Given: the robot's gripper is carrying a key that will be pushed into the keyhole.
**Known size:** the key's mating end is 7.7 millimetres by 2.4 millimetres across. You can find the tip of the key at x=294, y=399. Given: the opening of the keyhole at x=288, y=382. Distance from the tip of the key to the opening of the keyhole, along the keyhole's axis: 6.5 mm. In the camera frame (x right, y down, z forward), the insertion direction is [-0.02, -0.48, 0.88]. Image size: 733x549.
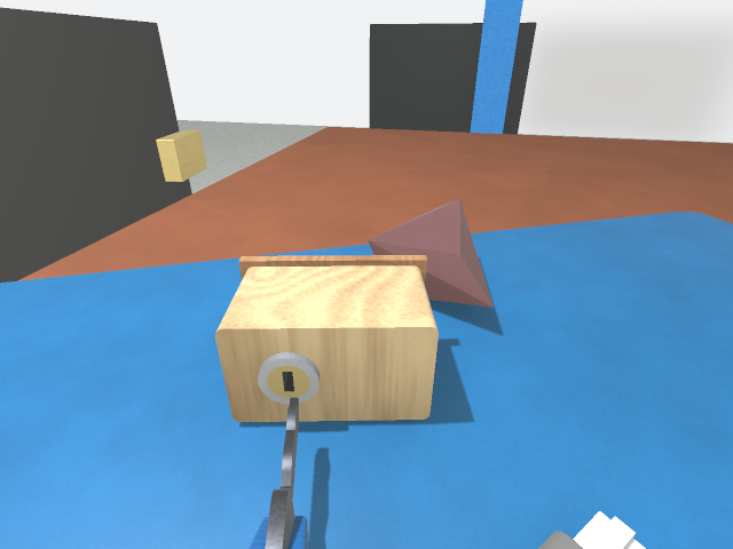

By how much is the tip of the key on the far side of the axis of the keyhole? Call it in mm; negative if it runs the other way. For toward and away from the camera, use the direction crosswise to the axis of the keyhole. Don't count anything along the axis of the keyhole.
1
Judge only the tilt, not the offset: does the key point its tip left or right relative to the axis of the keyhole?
Left
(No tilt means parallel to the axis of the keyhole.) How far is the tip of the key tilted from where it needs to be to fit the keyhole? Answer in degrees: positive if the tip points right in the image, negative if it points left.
-4°
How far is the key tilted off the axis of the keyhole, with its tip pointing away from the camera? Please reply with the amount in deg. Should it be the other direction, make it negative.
-4
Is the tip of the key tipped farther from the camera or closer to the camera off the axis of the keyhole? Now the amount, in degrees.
4° closer
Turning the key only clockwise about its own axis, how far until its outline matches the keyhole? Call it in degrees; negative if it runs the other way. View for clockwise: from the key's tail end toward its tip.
0
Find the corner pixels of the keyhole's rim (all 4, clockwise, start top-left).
x=282, y=371, x=292, y=371, x=294, y=391, x=284, y=391
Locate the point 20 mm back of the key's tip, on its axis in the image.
x=289, y=460
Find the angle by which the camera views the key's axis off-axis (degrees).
50
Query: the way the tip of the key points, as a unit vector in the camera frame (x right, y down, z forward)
[-0.07, -0.55, 0.83]
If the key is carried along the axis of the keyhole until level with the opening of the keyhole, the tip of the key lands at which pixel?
x=297, y=384
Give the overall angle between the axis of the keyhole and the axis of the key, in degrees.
6
